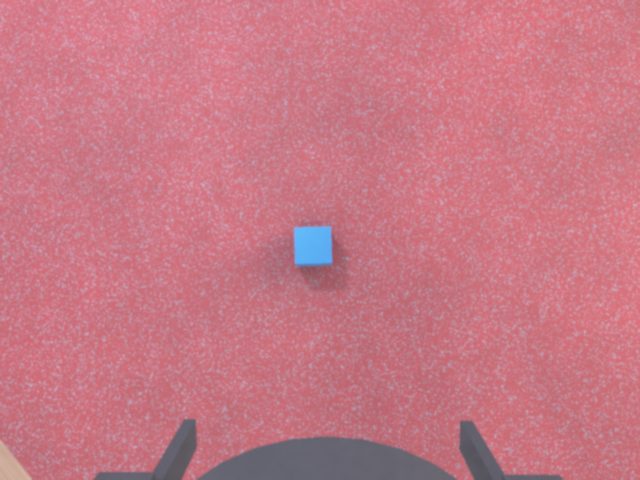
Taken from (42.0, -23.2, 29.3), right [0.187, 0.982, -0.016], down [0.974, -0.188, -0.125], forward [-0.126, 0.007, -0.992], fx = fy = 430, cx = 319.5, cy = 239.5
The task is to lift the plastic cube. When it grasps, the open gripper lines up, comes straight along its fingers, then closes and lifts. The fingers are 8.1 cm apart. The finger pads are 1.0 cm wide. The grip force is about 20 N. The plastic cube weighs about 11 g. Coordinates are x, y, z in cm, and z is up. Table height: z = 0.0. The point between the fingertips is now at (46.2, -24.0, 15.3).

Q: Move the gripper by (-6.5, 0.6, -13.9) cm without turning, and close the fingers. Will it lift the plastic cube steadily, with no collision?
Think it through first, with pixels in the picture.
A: Open fingertips: (255, 259) and (379, 259)
Their height above the table: 1.4 cm
Way in: clear.
The fingers overlap it by 1.0 cm from their tips.
Width at the pads: 2.3 cm
Once gripped, the pads press on it head-on.
Weight: about 11 g
Center of mass: (313, 247)
The pads can hold that.
Answer: Yes

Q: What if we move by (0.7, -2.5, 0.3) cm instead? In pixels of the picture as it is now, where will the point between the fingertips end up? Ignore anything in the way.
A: (249, 474)

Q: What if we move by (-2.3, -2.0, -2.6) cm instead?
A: (263, 358)

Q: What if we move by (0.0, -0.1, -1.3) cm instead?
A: (324, 421)
